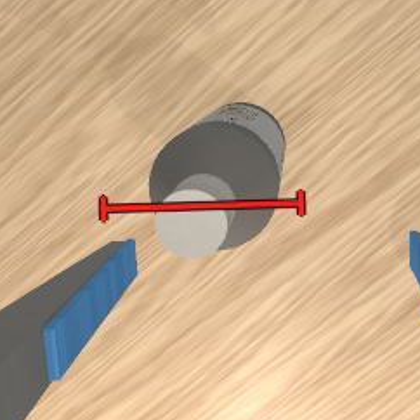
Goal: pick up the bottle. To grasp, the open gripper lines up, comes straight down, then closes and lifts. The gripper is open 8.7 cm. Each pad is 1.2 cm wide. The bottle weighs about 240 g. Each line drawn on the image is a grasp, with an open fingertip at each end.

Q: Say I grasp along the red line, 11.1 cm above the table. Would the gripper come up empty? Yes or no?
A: No
